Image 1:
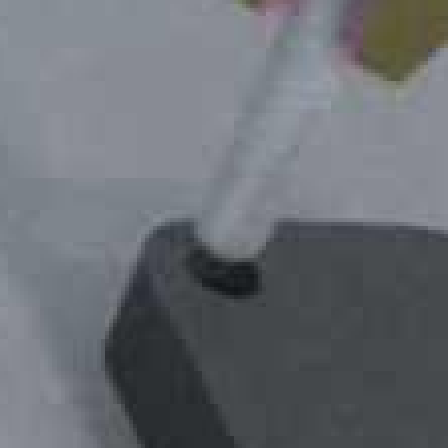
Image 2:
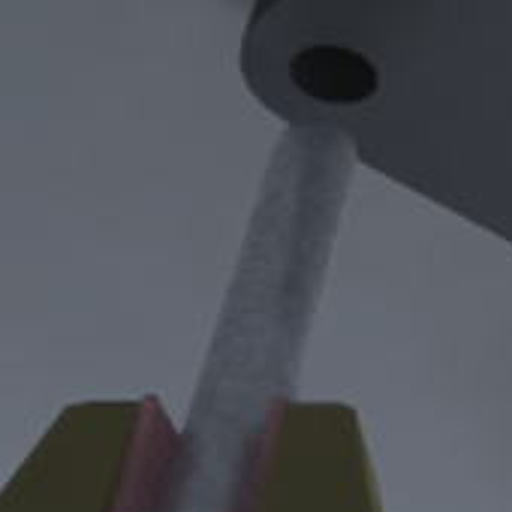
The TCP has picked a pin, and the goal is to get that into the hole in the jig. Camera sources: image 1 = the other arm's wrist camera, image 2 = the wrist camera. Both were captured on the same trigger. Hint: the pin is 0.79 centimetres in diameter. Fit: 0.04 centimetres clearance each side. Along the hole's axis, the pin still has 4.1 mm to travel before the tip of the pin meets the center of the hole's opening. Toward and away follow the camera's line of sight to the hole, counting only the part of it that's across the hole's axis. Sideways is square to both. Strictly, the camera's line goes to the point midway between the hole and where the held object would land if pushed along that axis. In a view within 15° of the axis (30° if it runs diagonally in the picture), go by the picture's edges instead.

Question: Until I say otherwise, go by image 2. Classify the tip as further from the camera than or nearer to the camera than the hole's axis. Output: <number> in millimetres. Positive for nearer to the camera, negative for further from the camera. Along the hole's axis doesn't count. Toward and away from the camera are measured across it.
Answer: -2.9

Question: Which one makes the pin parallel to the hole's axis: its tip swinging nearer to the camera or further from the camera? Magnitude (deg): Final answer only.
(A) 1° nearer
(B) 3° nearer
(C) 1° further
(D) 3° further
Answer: B

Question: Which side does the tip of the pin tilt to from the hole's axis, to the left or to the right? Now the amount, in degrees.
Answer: 1° right
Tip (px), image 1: (220, 252)
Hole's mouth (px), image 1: (224, 272)
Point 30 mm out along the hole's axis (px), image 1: (320, 52)
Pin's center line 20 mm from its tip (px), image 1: (287, 101)
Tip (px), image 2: (322, 128)
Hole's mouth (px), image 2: (333, 75)
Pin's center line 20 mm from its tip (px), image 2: (269, 317)
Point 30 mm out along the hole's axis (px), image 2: (255, 378)
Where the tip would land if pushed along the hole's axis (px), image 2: (331, 94)
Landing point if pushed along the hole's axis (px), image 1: (208, 280)

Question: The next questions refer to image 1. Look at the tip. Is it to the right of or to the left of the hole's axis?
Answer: Left

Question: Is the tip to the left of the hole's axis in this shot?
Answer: Yes
